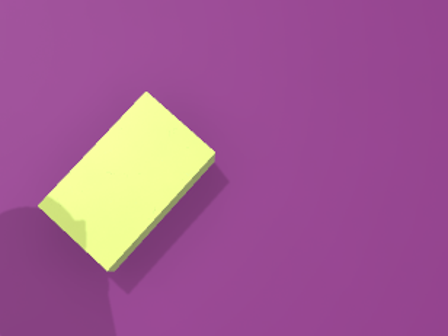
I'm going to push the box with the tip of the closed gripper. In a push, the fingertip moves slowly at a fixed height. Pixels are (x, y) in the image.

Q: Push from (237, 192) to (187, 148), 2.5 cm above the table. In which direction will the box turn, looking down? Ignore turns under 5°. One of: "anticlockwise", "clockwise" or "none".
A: anticlockwise
